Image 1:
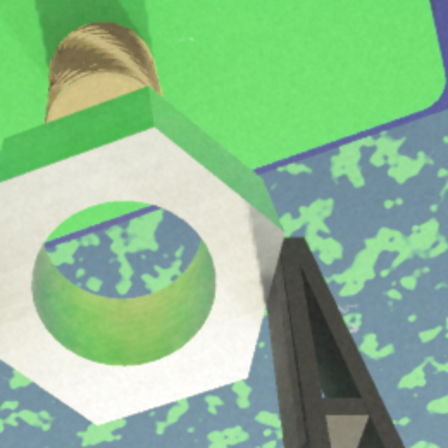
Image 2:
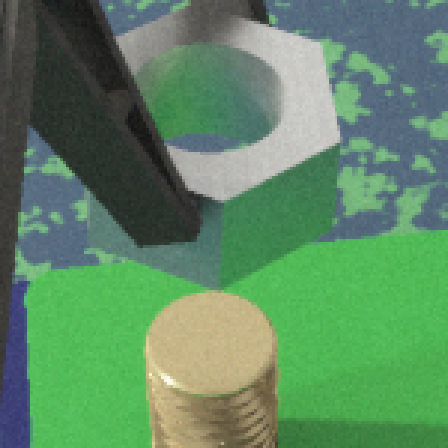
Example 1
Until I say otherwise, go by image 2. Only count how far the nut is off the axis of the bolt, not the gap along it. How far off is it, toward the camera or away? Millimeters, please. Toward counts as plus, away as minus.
+1.1 mm
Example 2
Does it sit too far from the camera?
No.
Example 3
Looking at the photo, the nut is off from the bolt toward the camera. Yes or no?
Yes
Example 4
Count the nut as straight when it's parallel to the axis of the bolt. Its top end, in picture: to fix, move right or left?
left
